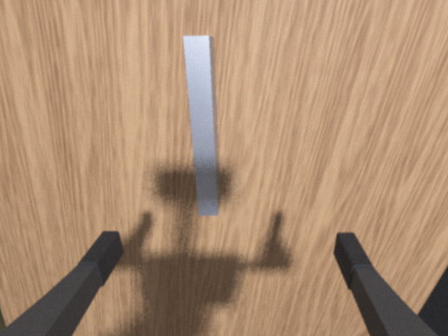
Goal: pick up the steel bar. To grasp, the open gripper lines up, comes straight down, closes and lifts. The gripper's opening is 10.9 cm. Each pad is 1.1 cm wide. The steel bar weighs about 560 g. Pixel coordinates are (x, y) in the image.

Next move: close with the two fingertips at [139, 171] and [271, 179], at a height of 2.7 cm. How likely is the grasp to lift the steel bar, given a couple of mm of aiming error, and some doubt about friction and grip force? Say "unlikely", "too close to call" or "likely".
too close to call
